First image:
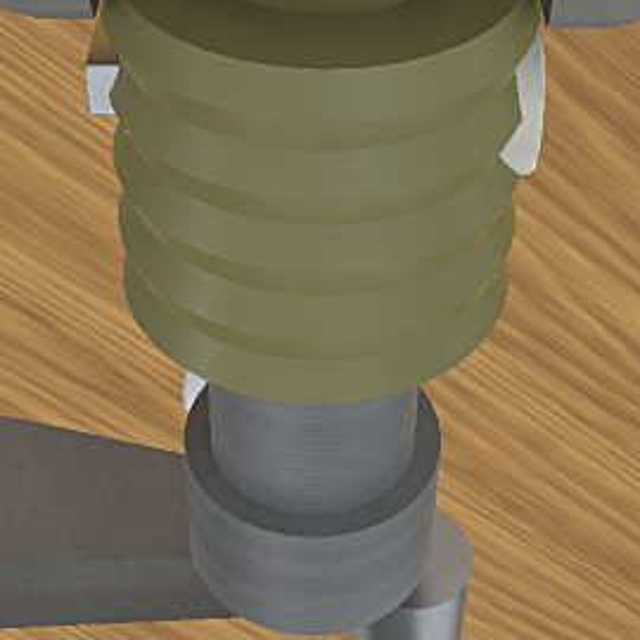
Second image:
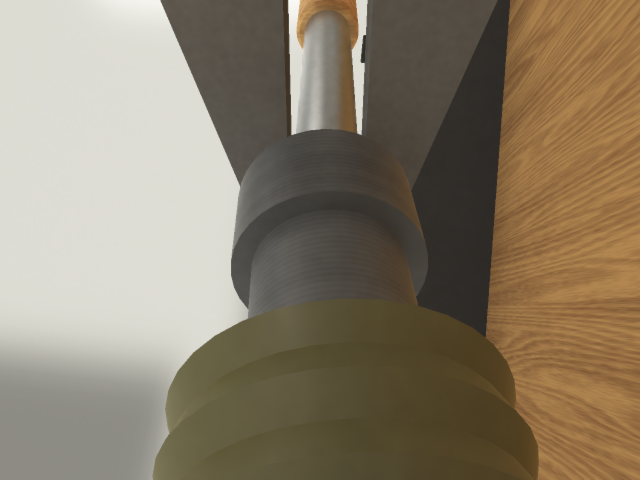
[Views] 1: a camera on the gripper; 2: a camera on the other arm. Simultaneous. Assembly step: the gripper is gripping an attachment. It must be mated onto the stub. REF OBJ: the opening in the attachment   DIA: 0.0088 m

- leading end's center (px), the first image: [310, 532]

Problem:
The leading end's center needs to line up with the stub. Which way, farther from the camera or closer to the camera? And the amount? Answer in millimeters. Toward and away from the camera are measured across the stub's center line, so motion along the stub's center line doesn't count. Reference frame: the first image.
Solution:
farther, 1 mm

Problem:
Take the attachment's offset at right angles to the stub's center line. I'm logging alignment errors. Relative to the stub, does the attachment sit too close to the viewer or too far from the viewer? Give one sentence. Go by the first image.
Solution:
It sits too close to the viewer.
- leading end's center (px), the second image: [324, 203]
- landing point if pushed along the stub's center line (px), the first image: [309, 553]
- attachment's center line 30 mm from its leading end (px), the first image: [317, 173]
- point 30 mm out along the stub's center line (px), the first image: [448, 226]
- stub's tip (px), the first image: [411, 554]

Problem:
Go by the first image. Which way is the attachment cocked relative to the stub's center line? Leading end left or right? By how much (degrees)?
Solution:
right, 1°
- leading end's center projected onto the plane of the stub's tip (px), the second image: [324, 188]
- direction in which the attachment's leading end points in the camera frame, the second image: [-0.03, -0.64, 0.77]
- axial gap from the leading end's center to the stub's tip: 2 mm

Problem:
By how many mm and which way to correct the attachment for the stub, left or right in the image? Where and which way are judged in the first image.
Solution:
7 mm right
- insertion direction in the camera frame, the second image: [0.02, -0.65, 0.76]
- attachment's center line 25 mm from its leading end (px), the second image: [342, 441]
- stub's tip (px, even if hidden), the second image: [325, 243]
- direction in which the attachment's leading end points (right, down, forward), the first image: [-0.01, 0.83, 0.55]

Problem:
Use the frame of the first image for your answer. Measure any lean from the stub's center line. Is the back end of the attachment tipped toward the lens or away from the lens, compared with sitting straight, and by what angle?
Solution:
Away from the lens, 3°

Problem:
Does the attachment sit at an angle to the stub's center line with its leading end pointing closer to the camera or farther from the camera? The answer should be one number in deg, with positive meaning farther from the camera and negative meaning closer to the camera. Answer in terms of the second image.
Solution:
+1
